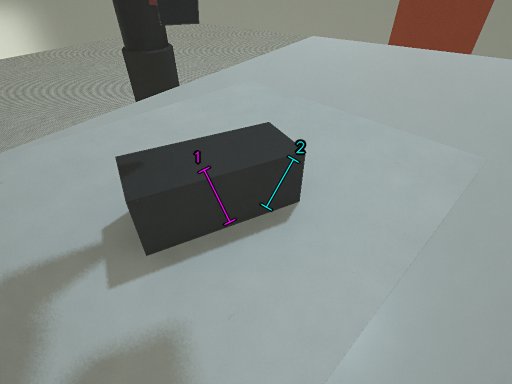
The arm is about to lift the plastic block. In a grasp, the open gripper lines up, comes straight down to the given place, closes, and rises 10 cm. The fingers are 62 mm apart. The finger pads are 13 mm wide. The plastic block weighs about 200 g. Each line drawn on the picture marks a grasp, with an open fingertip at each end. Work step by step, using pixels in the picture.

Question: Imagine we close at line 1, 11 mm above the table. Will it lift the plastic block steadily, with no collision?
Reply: Open fingertips: (204, 169) and (229, 221)
Way in: clear.
The fingers overlap it by 32 mm from their tips.
Width at the pads: 48 mm
Once gripped, the pads press on it head-on.
Weight: about 200 g
Center of mass: (214, 181), 1 mm horizontally from the middle of where it's gripped
The pads can hold that.
Answer: Yes.
